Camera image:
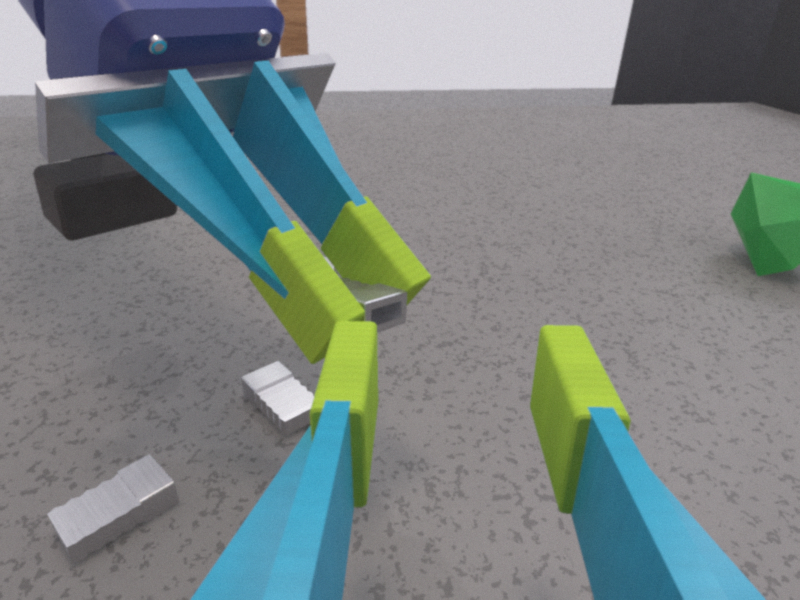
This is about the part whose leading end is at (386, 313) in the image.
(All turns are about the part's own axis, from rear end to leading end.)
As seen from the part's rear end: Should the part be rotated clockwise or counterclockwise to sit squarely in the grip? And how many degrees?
clockwise, 10 deg
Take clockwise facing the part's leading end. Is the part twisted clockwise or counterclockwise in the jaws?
clockwise
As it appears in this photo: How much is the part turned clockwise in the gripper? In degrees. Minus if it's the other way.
10
